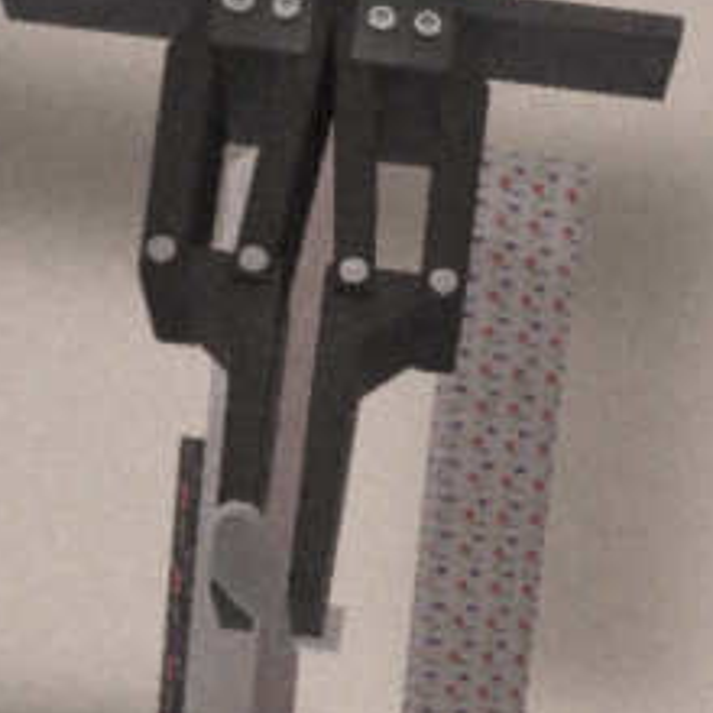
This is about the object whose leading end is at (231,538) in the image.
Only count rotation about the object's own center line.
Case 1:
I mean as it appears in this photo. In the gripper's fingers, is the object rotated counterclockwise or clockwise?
Clockwise

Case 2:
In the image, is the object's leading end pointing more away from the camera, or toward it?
Toward
